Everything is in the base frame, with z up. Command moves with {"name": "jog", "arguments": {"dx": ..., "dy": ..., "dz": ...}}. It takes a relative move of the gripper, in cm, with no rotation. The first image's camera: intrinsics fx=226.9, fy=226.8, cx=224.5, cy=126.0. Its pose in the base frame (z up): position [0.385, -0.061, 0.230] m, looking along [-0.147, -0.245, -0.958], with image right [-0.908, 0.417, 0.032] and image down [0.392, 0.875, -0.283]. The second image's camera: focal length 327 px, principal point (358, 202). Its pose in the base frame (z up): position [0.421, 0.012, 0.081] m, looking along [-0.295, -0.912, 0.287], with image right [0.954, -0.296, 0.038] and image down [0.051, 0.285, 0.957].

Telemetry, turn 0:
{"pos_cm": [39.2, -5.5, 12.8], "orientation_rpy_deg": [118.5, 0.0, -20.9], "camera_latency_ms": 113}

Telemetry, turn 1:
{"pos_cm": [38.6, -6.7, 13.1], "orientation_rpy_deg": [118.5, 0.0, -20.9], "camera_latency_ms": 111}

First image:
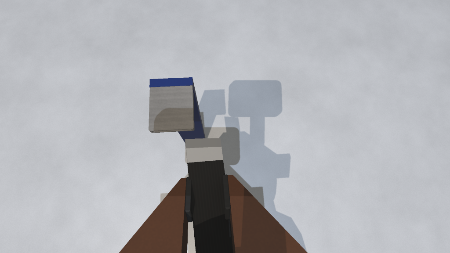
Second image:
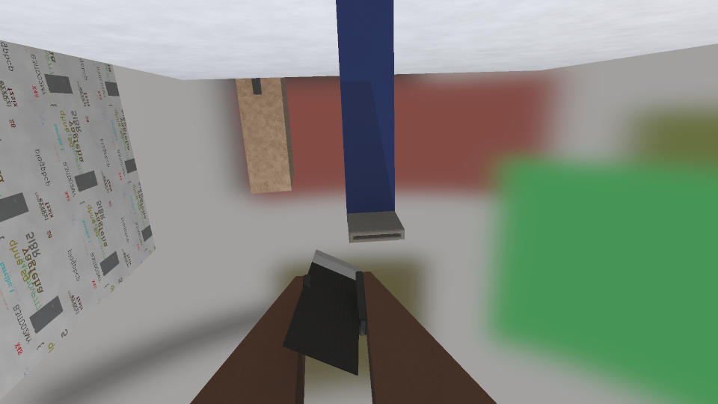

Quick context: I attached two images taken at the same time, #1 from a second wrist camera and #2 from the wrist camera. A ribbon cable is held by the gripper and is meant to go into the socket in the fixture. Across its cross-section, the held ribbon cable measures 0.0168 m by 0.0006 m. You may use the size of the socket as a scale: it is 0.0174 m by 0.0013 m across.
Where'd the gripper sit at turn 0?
[39.2, -5.5, 12.8]

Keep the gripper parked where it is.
{"name": "jog", "arguments": {"dx": 0.0, "dy": 0.0, "dz": 0.0}}
